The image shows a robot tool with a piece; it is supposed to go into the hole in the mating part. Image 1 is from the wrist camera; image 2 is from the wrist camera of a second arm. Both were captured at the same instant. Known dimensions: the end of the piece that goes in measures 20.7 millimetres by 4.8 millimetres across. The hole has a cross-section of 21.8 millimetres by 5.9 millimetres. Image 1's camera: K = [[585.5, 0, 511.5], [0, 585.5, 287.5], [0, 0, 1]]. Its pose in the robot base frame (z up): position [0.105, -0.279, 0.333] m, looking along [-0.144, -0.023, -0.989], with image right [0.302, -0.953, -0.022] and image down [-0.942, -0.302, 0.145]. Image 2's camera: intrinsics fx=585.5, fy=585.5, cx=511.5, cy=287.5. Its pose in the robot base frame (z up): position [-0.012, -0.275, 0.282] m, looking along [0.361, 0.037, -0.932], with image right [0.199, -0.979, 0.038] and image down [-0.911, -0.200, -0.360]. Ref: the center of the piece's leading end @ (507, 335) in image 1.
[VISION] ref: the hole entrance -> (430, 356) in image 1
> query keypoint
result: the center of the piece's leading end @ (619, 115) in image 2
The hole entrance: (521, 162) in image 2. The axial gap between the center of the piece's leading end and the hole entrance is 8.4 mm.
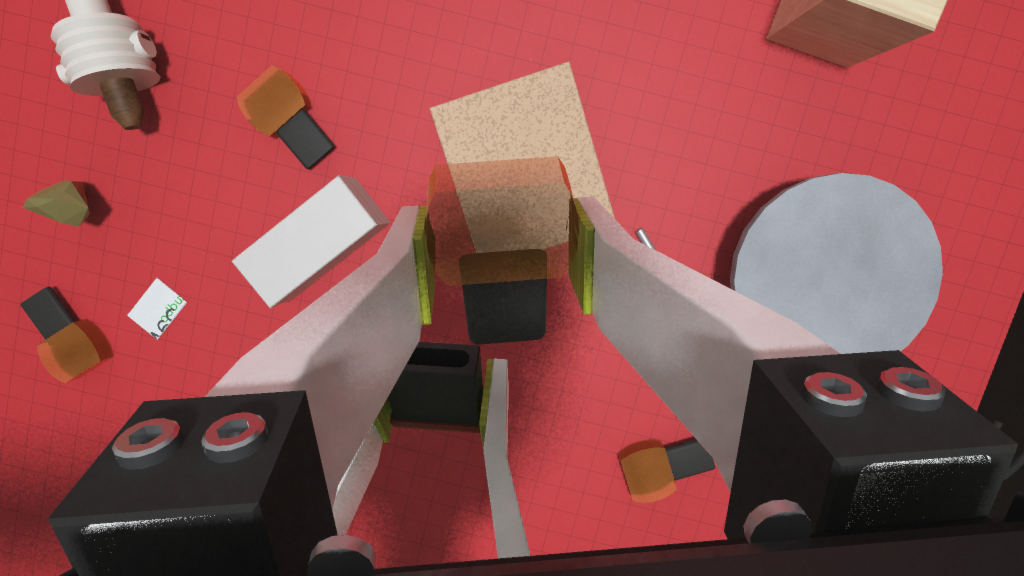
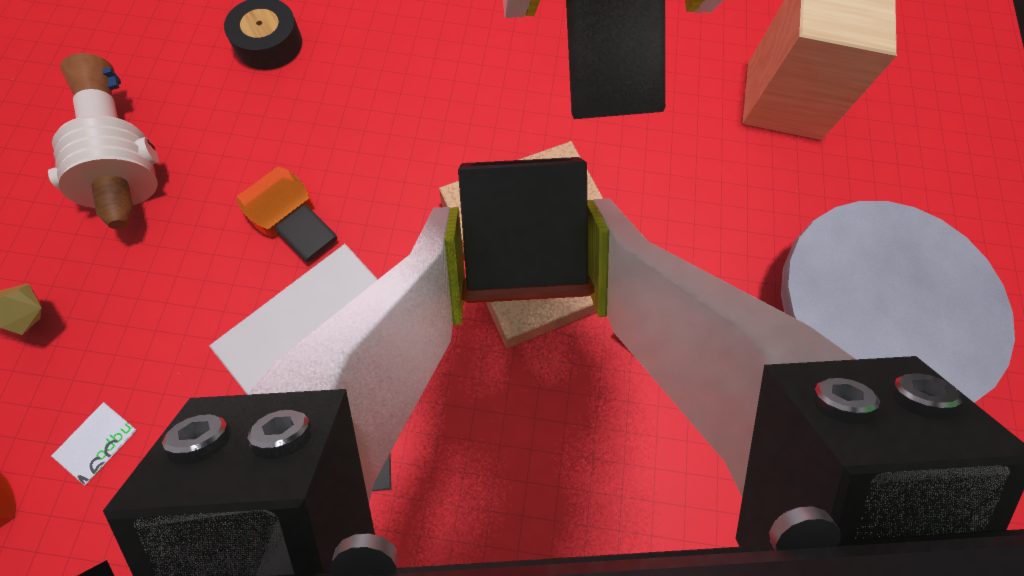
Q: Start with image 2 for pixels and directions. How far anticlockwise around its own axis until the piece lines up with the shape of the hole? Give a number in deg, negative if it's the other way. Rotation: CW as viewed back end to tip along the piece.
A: -9
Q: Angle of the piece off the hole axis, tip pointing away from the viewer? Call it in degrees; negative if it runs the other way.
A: -1
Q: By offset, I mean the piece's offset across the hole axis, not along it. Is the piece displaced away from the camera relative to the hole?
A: Yes
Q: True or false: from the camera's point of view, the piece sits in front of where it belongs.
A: False
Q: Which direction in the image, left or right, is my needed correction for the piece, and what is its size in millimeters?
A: Left, 20.7 mm
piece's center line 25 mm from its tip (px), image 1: (503, 267)
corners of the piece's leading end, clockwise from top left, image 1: (471, 332), (542, 326), (544, 339), (471, 345)
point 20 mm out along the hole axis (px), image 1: (422, 309)
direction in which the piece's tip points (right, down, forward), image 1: [0.03, 0.70, 0.71]
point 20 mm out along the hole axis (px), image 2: (517, 61)
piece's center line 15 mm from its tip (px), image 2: (617, 39)
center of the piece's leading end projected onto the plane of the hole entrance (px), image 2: (618, 155)
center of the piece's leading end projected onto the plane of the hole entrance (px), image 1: (507, 354)
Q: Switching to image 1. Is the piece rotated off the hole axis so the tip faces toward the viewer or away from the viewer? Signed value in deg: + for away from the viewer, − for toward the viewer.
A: -2
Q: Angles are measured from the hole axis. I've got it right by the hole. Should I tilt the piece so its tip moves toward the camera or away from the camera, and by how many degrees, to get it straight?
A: Tip away from the camera, 2°
